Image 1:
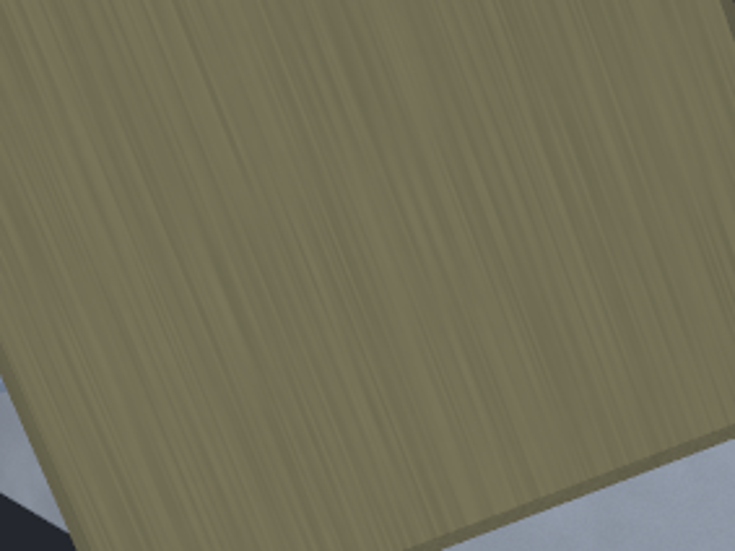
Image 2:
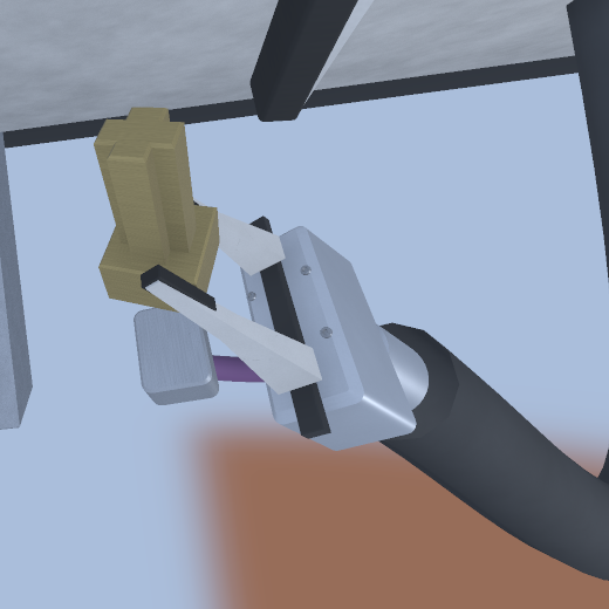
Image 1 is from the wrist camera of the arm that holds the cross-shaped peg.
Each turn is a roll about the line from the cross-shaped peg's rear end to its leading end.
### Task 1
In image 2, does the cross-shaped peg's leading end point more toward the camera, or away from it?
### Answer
toward
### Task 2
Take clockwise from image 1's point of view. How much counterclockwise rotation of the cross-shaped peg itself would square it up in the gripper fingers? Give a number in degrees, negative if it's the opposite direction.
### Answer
-19.0
